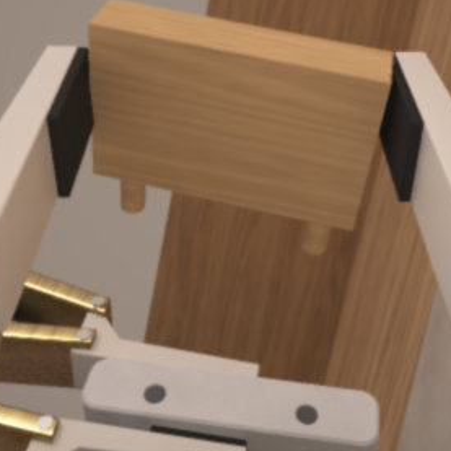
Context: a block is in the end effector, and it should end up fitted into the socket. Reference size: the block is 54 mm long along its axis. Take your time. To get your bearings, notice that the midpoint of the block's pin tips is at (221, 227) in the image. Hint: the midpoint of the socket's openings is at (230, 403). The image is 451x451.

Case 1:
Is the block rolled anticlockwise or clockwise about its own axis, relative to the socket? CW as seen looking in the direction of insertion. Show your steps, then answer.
Across its leading end, its midline runs from (121, 204) to (325, 250)
Matched to the socket, that would run from (119, 209) to (325, 245)
So it's rolled about 4° clockwise
=> Clockwise

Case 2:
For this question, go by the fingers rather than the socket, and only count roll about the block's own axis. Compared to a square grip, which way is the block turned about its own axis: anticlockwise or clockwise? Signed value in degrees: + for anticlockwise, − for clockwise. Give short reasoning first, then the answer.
Across its leading end, its midline runs from (121, 204) to (325, 250)
Square in the fingers, that would run from (116, 219) to (325, 234)
So it's rolled about 12° clockwise
=> -12

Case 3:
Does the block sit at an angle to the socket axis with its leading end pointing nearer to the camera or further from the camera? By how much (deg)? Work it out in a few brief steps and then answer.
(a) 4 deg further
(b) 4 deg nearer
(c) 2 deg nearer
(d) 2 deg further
If it were straight, the block would be seen about 50° from end-on
It's seen about 46° from end-on
Its back end leans 50 - 46 = 4° nearer to the camera, so its leading end points further from the camera
=> a

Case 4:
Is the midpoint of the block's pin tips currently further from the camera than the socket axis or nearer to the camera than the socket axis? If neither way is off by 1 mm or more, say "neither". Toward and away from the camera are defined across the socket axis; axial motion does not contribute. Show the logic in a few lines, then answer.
Leading end at (221, 227), socket at (230, 403)
Gap along the axis ≈ 68.6 mm
Pushed straight in, it lands at (221, 405)
Its miss has a component of 1.3 px nearer to the camera
Scale that way ≈ 2.91 px/mm
Offset = 1.3 / 2.91 = 0.4 mm
=> neither

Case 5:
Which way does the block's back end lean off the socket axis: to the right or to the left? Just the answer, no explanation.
Right

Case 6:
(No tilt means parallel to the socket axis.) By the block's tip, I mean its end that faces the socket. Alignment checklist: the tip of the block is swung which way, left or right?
left
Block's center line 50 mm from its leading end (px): (241, 52)
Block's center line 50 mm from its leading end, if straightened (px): (222, 43)
